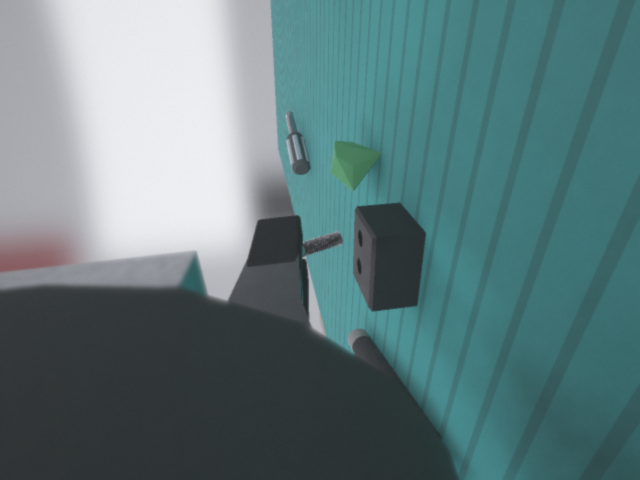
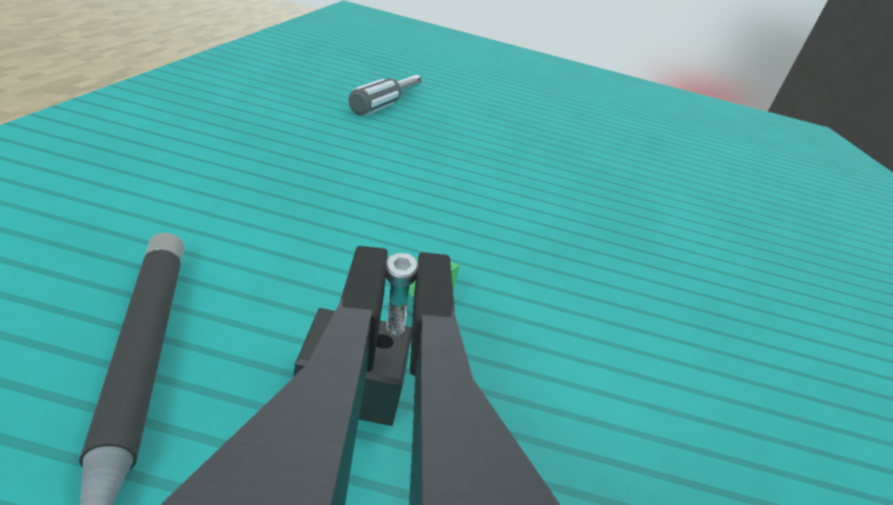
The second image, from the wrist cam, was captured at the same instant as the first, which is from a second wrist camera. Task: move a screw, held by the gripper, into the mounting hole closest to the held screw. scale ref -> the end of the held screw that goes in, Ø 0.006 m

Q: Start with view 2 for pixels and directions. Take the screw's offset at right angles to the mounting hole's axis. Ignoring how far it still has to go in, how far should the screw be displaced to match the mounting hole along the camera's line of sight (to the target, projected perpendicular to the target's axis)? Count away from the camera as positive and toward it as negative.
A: +3.7 mm
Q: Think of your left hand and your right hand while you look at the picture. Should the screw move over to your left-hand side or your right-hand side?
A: It should move over to the left-hand side.
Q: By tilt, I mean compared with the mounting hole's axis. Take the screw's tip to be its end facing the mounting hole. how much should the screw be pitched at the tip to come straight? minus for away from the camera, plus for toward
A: +16°
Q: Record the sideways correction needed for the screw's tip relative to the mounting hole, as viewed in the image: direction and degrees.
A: Left, 4°
